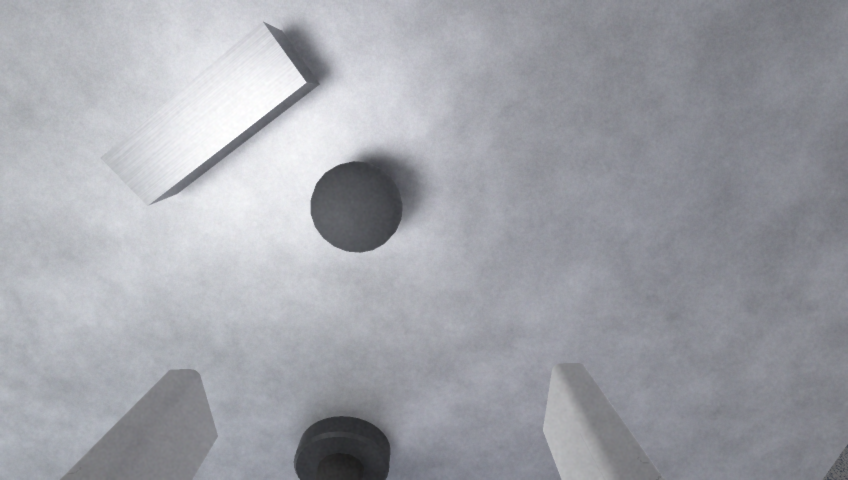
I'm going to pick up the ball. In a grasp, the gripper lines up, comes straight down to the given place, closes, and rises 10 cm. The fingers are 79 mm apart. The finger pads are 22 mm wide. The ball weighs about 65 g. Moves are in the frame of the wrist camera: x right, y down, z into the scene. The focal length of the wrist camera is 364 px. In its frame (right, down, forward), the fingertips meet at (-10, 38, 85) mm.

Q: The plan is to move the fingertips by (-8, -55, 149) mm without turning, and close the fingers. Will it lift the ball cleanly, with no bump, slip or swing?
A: No.

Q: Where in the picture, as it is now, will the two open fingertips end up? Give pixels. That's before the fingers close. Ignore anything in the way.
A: (333, 213) and (456, 212)
